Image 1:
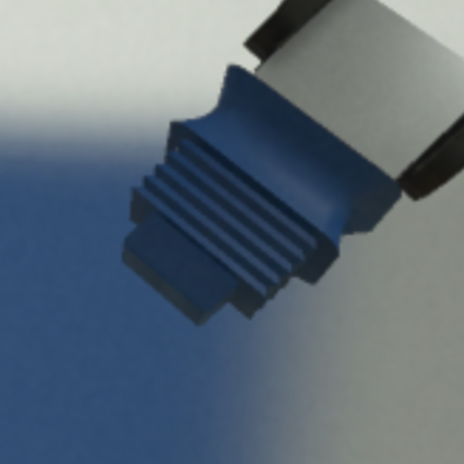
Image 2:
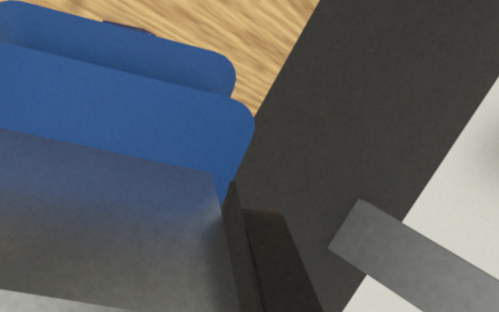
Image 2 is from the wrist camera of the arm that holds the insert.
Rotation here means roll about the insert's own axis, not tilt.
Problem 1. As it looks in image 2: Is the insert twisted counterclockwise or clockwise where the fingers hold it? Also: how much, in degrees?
10° clockwise

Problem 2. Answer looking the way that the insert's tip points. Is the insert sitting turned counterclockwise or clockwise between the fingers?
Clockwise

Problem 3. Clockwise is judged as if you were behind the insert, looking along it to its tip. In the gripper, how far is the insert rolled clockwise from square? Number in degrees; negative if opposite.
10
